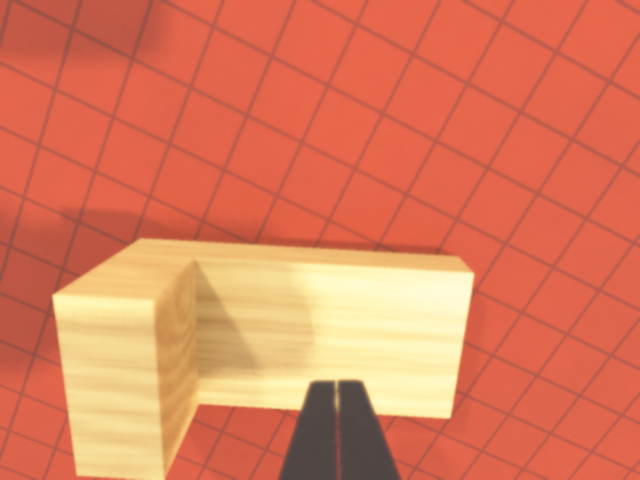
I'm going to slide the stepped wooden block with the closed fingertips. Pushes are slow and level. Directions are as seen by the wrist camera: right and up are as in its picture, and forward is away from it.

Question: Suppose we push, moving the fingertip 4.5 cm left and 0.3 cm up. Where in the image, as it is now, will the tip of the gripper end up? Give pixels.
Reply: [139, 378]

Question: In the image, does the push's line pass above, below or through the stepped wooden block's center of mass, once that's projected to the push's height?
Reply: Through it

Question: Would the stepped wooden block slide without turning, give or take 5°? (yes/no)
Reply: yes

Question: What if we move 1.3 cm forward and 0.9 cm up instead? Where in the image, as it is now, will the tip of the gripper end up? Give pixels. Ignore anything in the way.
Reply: [334, 338]

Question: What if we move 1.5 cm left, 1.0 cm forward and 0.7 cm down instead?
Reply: [274, 405]

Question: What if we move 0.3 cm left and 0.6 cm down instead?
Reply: [325, 420]
